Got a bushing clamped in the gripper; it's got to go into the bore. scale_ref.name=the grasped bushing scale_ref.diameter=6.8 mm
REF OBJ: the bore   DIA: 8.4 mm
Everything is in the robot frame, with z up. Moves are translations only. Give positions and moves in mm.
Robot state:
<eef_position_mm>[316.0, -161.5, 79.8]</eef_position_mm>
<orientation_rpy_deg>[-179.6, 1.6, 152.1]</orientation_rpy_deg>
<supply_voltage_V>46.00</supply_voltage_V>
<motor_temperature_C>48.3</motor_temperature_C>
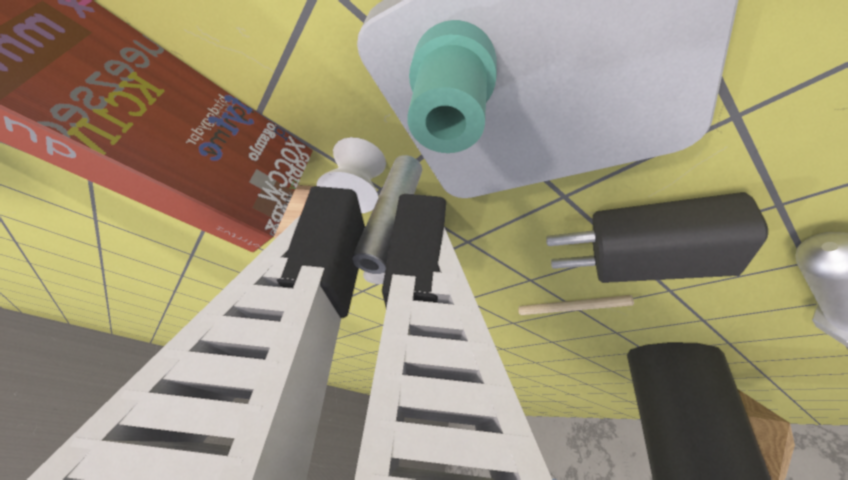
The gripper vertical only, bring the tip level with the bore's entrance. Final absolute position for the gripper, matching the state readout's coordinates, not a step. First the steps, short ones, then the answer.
Now at [316.0, -161.5, 79.8]
Move by [0.0, 0.0, -1.5]
x: 316.0 + 0.0 = 316.0
y: -161.5 + 0.0 = -161.5
z: 79.8 - 1.5 = 78.3
=> [316.0, -161.5, 78.3]

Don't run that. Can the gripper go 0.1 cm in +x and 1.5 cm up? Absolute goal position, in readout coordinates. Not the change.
[317.0, -161.5, 94.8]

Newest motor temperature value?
48.3 C
